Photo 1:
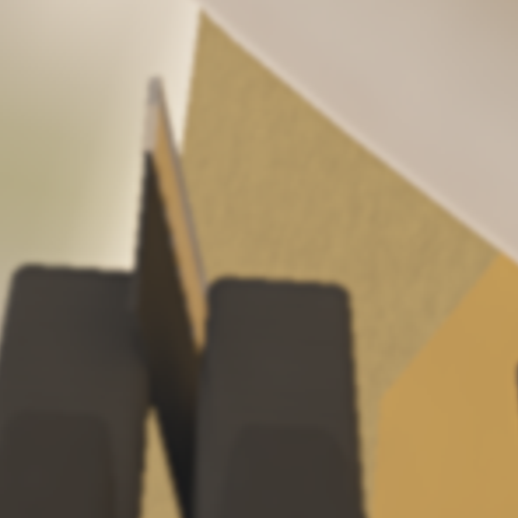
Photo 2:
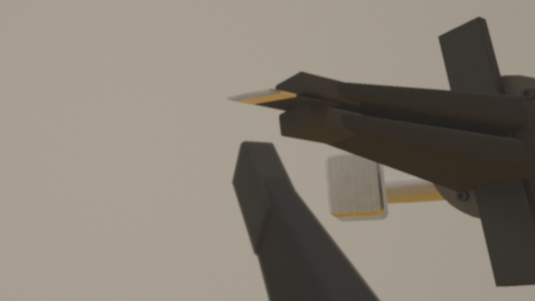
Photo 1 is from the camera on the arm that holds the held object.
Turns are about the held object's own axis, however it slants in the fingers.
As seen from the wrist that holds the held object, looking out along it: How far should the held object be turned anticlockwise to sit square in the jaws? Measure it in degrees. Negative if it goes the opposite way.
-14

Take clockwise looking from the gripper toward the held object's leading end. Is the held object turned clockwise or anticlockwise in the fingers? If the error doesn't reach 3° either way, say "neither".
anticlockwise

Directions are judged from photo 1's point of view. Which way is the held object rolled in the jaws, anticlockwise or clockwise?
anticlockwise

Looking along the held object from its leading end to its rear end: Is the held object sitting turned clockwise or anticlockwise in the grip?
clockwise
